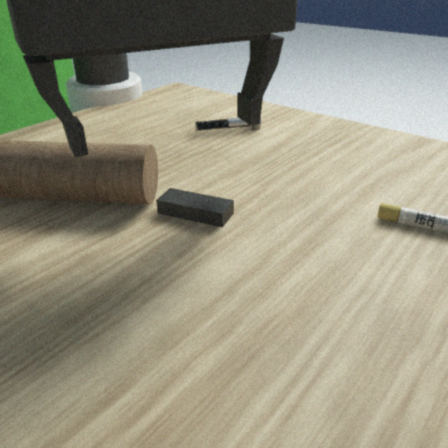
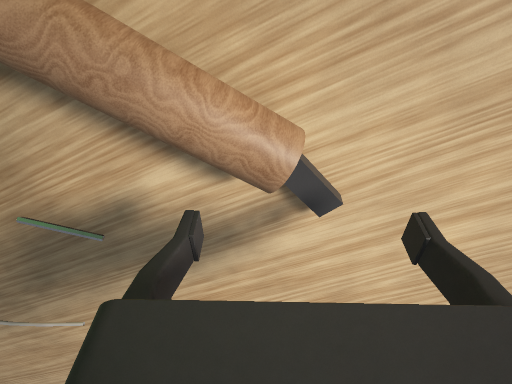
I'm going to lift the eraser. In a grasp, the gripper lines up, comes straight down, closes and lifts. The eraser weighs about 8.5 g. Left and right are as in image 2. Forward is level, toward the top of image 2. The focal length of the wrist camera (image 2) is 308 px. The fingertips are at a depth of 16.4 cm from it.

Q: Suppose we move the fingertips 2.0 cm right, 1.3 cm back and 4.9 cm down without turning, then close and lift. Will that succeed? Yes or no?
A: Yes

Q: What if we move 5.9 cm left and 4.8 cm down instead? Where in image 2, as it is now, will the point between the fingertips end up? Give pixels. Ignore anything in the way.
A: [205, 170]

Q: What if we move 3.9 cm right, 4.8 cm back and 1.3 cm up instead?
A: [361, 298]

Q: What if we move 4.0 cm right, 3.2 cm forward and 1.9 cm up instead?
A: [411, 206]
